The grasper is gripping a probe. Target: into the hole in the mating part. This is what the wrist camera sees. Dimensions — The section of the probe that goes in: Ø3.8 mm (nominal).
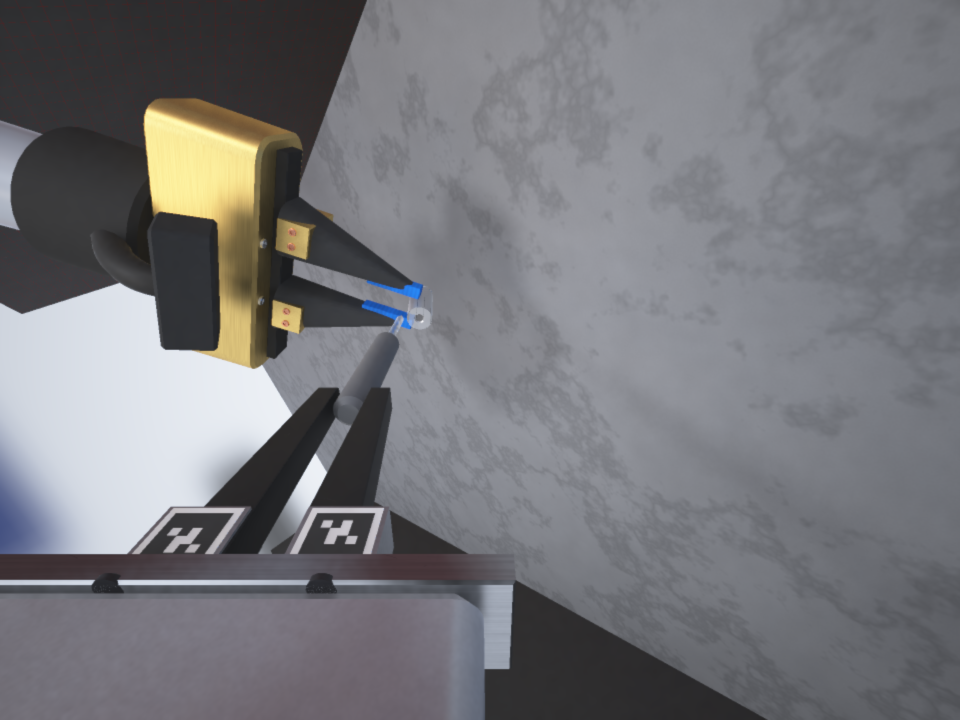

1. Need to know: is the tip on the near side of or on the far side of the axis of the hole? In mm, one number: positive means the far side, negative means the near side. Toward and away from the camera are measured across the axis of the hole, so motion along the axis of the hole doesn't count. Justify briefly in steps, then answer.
Tip at (401, 316), hole at (419, 318)
Gap along the axis ≈ 9.7 mm
Pushed straight in, it lands at (403, 307)
Its miss has a component of 8.4 px to the near side
Scale that way ≈ 1.56 px/mm
Offset = 8.4 / 1.56 = 5.4 mm
Answer: -5.4
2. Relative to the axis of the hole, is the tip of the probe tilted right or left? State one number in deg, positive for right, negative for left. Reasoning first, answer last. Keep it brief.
Tip at (401, 316)
50 mm back along its center line: (382, 351)
If it were straight, that would be at (393, 369)
The difference has a component of 12.5 px left
At about 2.33 px/mm, that's 12.5 / 2.33 = 5.4 mm
Its tail end leans asin(5.4 / 50) = 6° that way, so its tip points right
Answer: 6
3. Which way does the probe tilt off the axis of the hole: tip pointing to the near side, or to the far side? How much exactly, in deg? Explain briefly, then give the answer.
Tip at (401, 316)
50 mm back along its center line: (382, 351)
If it were straight, that would be at (393, 369)
The difference has a component of 15.2 px to the near side
At about 1.87 px/mm, that's 15.2 / 1.87 = 8.1 mm
Its tail end leans asin(8.1 / 50) = 9° that way, so its tip points to the far side
Answer: 9° to the far side
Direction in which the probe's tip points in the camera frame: [0.00, -0.41, 0.91]
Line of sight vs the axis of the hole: 29°
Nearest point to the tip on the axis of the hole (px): (418, 326)
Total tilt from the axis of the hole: 11°
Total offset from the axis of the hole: 11.1 mm
